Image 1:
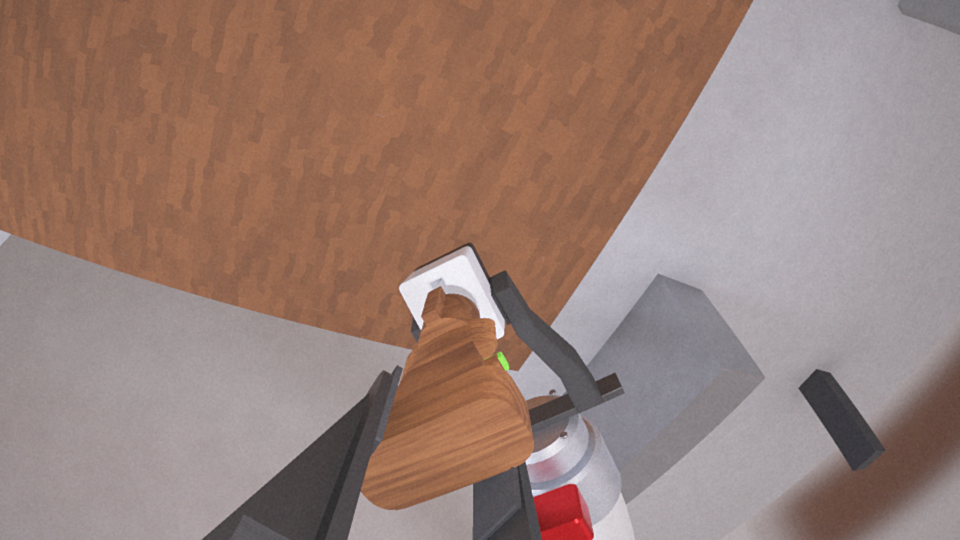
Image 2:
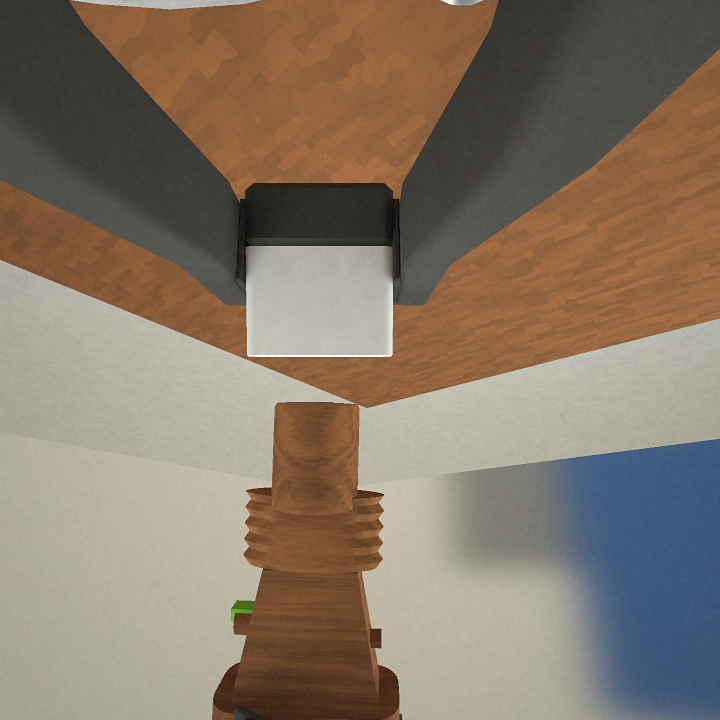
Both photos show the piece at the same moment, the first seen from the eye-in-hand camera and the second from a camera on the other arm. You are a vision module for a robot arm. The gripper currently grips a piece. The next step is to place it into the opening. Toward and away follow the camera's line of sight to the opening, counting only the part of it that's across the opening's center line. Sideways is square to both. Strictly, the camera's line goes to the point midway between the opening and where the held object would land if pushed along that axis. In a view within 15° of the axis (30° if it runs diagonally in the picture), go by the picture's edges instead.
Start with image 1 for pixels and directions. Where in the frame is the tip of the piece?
(452, 318)
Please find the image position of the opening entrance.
(451, 311)
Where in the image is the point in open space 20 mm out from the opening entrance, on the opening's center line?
(445, 324)
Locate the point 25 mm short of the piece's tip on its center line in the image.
(449, 343)
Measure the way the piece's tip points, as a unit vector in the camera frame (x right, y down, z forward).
[-0.01, -0.29, 0.96]
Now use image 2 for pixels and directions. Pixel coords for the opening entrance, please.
(326, 353)
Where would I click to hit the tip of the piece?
(317, 403)
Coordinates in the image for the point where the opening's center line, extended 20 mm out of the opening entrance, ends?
(326, 422)
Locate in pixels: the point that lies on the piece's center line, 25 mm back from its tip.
(315, 491)
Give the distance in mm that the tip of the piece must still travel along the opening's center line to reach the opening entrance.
14.6 mm
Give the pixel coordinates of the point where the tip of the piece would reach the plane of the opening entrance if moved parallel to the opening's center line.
(317, 353)
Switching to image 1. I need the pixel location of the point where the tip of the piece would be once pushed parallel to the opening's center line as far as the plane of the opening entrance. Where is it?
(456, 309)
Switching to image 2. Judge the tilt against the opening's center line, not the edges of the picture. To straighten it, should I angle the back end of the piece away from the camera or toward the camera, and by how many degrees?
Away from the camera, 6 degrees
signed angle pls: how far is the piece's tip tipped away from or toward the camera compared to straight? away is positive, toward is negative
+6°
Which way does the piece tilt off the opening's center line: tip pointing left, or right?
Right
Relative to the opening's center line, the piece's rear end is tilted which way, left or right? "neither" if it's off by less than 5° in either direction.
neither
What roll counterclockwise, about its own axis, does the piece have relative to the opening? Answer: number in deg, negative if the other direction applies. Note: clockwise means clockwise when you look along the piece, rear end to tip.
2
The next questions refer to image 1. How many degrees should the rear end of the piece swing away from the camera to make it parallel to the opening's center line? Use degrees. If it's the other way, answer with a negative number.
-3
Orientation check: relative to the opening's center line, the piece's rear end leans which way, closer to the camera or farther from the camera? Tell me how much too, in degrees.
3° farther
